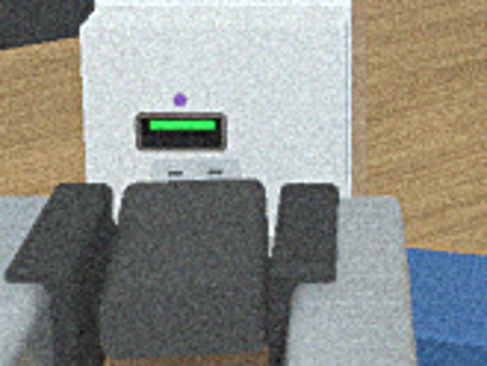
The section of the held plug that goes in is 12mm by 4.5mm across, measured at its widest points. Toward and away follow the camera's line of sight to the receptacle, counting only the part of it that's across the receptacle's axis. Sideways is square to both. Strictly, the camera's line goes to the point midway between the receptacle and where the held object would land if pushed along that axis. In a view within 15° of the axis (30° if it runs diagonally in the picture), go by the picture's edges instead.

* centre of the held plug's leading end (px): (197, 173)
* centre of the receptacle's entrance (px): (181, 132)
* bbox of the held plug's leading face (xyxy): [153, 156, 241, 190]
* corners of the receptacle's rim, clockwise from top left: (140, 117), (221, 117), (222, 146), (141, 146)
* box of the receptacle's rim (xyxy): [140, 117, 222, 146]
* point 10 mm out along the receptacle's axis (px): (171, 156)
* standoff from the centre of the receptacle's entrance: 15.8 mm
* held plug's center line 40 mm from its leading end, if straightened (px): (150, 317)
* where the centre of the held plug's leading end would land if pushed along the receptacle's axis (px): (210, 133)

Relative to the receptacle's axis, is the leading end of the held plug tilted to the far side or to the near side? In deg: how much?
far side, 3.0°

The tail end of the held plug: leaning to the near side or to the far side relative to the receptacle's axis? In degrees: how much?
near side, 3.0°

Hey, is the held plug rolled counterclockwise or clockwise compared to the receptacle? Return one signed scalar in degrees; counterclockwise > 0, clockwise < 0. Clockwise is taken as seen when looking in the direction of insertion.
0.0

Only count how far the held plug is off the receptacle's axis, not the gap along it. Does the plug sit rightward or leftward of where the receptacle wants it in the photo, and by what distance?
Rightward, 4.2 mm

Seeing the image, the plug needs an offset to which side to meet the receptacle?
The left

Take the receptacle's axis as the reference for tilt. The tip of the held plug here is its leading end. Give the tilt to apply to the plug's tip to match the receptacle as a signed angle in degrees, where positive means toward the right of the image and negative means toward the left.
+4.9°

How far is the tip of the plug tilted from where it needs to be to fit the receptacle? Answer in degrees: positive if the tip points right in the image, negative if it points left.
-4.9°
